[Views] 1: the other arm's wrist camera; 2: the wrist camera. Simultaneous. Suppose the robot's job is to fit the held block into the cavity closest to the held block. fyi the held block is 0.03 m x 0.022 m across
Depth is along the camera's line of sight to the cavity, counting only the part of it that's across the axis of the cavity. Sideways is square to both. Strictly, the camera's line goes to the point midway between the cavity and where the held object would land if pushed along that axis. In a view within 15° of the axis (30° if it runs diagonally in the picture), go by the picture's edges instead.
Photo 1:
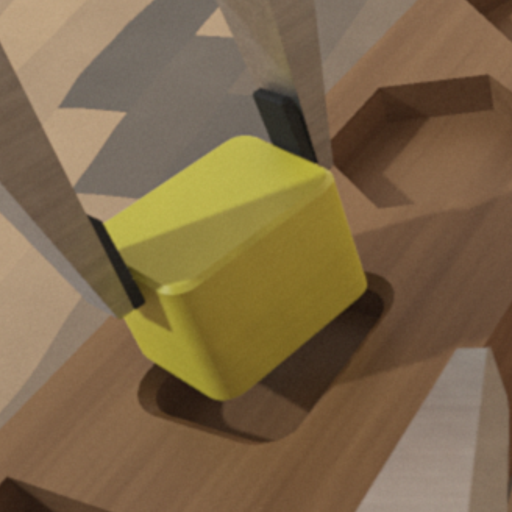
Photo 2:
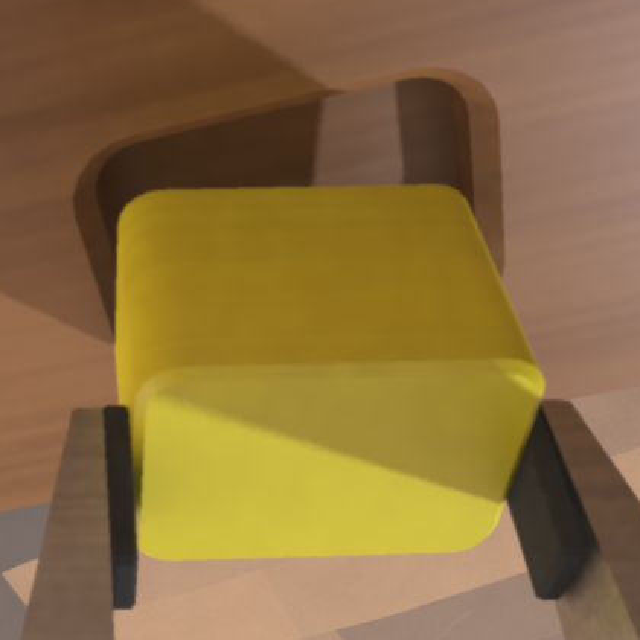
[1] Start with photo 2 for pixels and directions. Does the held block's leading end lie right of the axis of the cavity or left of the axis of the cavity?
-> Left
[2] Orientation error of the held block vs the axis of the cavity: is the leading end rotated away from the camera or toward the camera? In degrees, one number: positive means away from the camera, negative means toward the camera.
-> -1.6
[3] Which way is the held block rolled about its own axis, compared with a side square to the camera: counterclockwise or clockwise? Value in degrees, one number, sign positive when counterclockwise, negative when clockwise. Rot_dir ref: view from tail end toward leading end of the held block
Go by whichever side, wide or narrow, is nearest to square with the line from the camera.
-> -16.2
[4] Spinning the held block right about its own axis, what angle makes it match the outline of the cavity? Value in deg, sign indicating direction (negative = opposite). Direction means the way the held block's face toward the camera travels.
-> -14.4
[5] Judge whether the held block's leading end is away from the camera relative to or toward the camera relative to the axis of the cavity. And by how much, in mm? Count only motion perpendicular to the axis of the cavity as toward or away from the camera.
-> Away, 2.7 mm
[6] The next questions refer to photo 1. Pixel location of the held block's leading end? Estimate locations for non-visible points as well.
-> [258, 318]
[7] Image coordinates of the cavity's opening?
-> [270, 340]
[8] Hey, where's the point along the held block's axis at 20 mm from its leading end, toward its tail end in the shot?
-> [217, 220]
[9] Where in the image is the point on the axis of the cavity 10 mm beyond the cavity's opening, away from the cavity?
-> [253, 295]
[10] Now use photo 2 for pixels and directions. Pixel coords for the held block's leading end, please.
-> [283, 282]
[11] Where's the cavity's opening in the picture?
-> [294, 238]
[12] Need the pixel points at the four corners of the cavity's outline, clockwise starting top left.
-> [83, 167], [472, 76], [485, 302], [146, 373]
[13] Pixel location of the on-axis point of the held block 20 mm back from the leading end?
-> [322, 446]
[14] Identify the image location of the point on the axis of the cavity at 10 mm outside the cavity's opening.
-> [313, 309]
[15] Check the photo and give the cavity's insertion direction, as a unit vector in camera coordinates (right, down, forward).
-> [-0.03, -0.66, 0.75]
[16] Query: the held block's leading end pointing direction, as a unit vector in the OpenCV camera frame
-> [-0.04, -0.68, 0.73]
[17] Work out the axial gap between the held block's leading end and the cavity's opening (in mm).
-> 2.3 mm
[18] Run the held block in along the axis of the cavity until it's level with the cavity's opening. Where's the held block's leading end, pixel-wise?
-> [279, 266]
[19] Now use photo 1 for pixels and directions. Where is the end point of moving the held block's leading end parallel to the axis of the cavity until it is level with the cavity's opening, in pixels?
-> [262, 328]
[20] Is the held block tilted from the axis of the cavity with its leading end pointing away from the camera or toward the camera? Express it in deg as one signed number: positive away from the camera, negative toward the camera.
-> -1.2
